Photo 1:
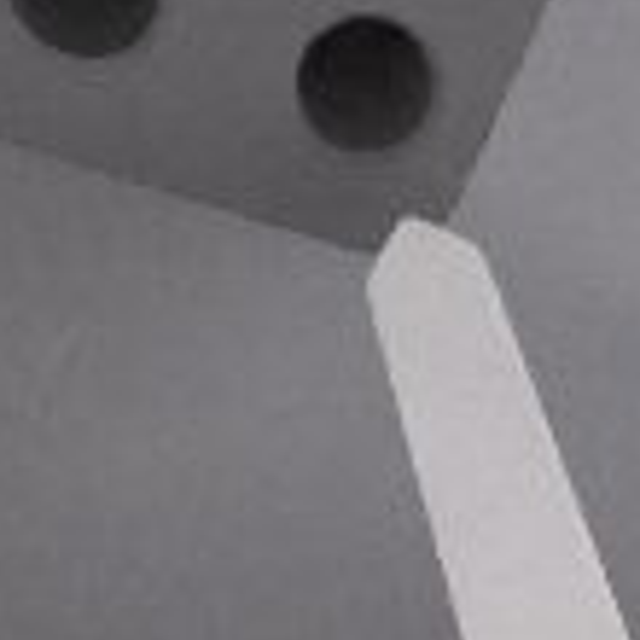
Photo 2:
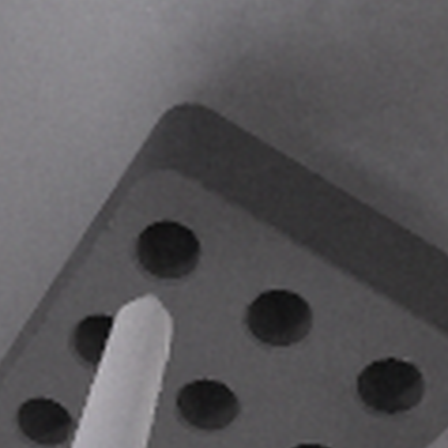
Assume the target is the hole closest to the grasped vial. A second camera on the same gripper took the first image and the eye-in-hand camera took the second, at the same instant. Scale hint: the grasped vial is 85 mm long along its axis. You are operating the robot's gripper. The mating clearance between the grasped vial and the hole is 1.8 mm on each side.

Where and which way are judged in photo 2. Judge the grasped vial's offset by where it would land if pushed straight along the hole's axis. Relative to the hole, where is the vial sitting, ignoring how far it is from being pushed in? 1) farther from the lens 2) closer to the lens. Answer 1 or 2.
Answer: 2
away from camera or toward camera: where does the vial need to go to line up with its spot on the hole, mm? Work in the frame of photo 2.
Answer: away from camera, 1.7 mm
